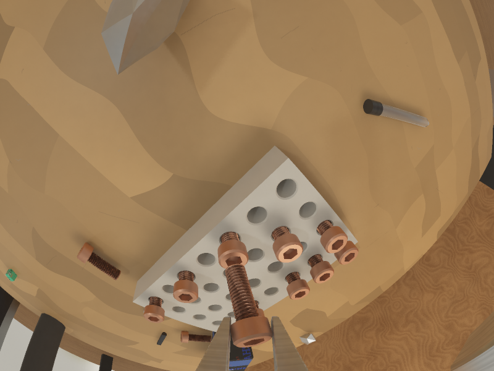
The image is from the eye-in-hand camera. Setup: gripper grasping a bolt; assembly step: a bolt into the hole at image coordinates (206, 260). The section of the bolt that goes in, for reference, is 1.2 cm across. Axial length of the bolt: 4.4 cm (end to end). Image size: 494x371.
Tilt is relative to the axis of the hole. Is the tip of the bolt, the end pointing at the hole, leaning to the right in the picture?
No

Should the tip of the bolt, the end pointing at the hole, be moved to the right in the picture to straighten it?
Yes

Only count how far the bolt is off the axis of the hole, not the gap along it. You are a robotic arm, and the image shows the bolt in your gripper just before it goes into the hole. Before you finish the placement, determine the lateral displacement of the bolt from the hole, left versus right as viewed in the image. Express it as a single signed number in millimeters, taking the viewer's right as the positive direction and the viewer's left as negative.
+17.7 mm

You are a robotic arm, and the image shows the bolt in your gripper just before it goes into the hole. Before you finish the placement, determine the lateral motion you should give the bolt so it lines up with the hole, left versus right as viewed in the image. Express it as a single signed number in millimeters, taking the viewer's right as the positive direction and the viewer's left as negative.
-17.7 mm

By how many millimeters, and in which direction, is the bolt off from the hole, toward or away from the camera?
20.0 mm toward the camera

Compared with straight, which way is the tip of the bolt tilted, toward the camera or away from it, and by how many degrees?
Toward the camera, 5°

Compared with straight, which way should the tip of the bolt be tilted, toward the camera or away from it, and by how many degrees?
Away from the camera, 5°
